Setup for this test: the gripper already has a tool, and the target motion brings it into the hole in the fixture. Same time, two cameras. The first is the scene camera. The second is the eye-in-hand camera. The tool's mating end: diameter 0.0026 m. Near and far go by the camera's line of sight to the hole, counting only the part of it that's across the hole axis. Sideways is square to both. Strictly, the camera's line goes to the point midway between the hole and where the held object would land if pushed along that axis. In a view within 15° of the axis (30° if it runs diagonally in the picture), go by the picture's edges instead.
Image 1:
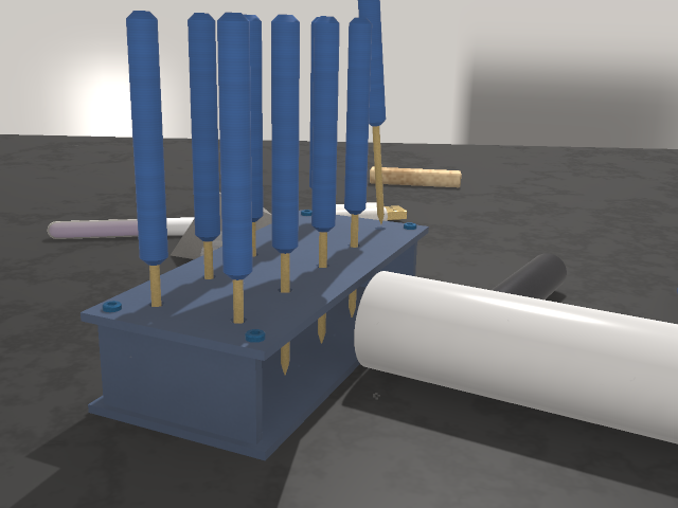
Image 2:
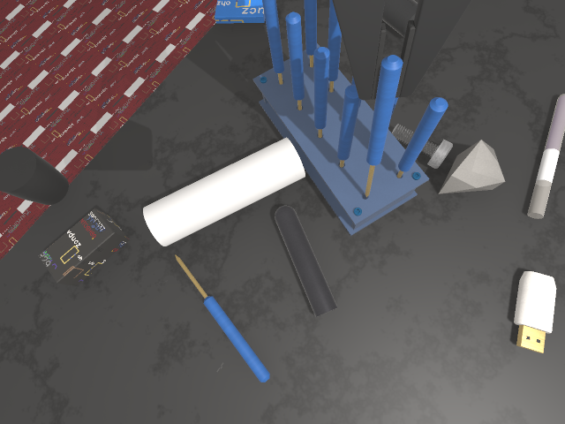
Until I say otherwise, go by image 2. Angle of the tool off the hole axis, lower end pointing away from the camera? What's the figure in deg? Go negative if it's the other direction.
-6.7
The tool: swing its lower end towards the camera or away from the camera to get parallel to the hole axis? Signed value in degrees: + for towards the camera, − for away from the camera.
-6.7
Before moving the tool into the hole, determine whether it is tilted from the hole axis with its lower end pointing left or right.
right
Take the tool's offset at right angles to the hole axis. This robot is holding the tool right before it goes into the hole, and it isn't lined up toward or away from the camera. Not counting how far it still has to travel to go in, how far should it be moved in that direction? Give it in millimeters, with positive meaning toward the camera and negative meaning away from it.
-1 mm
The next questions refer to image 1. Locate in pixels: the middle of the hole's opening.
(380, 228)
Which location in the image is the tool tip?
(381, 224)
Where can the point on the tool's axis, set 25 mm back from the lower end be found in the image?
(377, 158)
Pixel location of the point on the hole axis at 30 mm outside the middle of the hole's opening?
(383, 146)
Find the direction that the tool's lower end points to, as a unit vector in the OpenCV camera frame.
[0.07, 0.92, 0.40]
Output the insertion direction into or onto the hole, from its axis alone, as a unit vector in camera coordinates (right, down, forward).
[-0.02, 0.96, 0.29]
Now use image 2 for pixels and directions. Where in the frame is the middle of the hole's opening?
(365, 196)
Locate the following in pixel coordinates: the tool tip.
(366, 196)
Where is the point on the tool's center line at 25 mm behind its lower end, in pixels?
(370, 174)
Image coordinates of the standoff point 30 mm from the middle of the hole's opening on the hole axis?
(372, 175)
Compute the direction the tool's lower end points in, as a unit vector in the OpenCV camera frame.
[0.12, 0.44, 0.89]
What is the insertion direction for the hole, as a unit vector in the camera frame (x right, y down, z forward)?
[0.09, 0.31, 0.95]
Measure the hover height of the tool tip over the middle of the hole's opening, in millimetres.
1
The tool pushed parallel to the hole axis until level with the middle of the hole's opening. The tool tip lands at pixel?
(366, 197)
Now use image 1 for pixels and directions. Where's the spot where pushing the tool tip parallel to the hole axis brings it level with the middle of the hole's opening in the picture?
(381, 227)
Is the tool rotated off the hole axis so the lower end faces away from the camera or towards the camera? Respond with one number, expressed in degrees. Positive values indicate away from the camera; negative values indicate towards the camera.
6.7
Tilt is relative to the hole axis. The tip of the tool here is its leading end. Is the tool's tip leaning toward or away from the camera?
It's leaning away from the camera.
